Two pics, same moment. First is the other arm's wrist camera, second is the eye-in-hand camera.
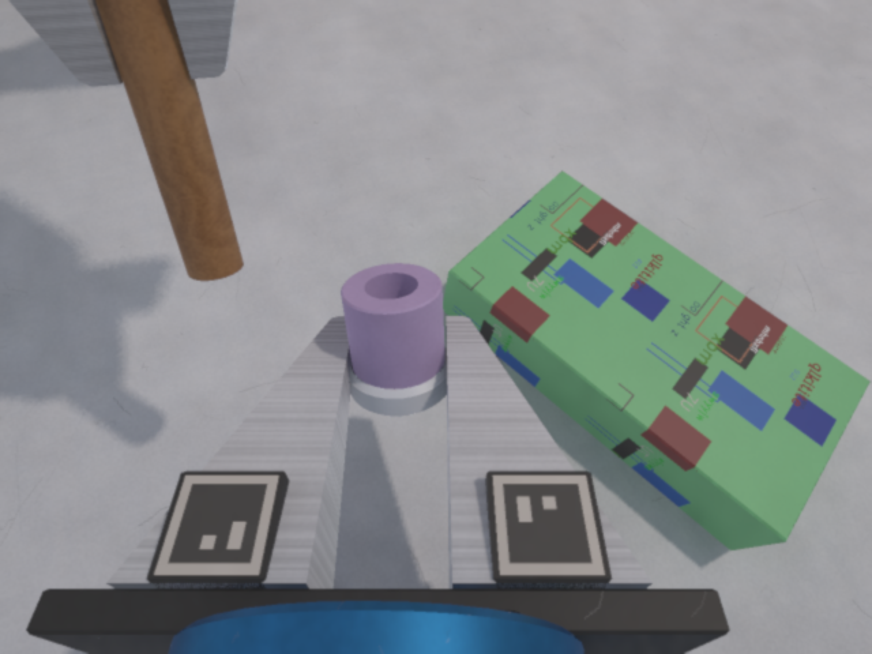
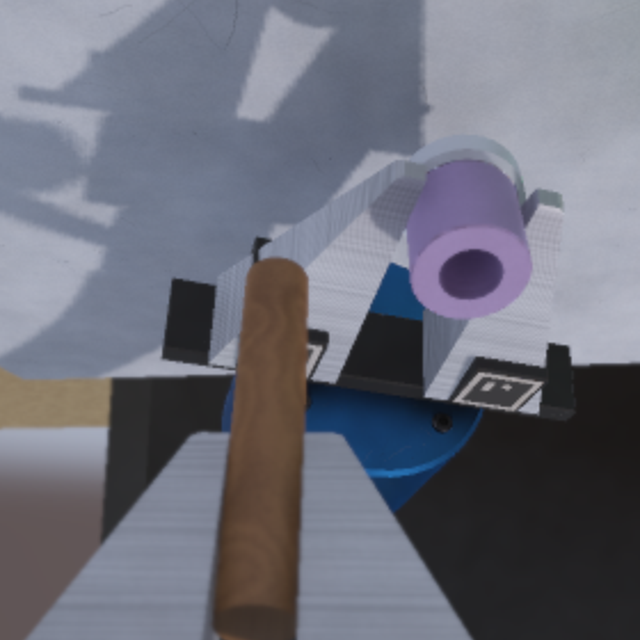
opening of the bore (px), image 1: [391, 285]
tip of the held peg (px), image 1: [216, 268]
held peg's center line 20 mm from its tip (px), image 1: [184, 162]
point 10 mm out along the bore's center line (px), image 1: [386, 239]
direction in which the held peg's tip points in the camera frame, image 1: [0.04, 0.83, 0.55]
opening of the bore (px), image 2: [471, 275]
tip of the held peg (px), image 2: [277, 282]
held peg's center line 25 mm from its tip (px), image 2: [270, 395]
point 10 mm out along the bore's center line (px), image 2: [477, 314]
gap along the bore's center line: 0.0073 m
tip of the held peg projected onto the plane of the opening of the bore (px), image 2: [279, 254]
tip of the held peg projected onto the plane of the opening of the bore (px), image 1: [226, 301]
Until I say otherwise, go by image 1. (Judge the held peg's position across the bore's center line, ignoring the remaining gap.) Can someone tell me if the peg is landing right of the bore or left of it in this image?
It's landing left of it.
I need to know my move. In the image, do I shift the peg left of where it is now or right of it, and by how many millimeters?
Right of it, 32.1 mm
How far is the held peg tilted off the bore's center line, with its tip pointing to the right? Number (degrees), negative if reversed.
0
